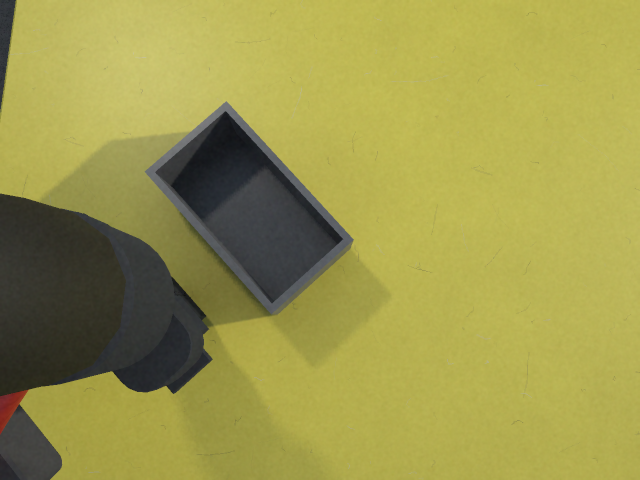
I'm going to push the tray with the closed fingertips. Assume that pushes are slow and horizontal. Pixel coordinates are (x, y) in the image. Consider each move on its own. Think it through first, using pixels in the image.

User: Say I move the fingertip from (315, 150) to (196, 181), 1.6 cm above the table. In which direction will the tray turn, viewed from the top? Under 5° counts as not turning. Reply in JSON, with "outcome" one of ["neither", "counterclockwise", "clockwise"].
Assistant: Center of mass: (253, 213)
Looking along the push, its line passes 2.8 cm right of the center of mass.
Pushing on the right turns it counterclockwise.
Answer: {"outcome": "counterclockwise"}

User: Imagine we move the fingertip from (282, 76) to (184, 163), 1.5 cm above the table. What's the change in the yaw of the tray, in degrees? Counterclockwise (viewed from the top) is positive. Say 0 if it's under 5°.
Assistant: Center of mass: (253, 213)
Looking along the push, its line passes 5.1 cm right of the center of mass.
Pushing on the right turns it counterclockwise.
Answer: 36
